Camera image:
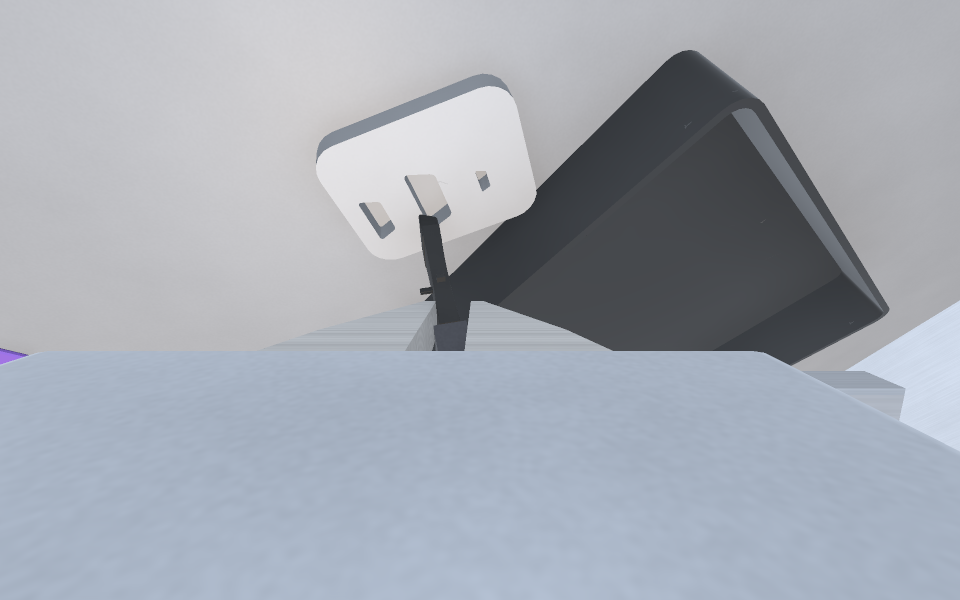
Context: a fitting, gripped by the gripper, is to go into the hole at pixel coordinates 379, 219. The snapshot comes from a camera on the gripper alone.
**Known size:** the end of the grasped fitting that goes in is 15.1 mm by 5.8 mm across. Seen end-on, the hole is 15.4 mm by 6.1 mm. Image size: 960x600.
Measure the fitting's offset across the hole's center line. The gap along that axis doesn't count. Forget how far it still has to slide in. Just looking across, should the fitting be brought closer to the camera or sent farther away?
closer

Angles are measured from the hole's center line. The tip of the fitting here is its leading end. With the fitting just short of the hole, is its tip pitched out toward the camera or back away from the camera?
Out toward the camera

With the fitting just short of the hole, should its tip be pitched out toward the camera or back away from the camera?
Back away from the camera

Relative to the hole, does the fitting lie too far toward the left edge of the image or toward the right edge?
It lies too far toward the right edge.

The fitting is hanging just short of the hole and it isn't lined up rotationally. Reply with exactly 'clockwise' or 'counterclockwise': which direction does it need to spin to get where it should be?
counterclockwise

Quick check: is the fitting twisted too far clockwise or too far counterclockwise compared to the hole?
clockwise

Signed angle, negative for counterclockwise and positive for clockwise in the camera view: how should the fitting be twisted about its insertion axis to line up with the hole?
-17°
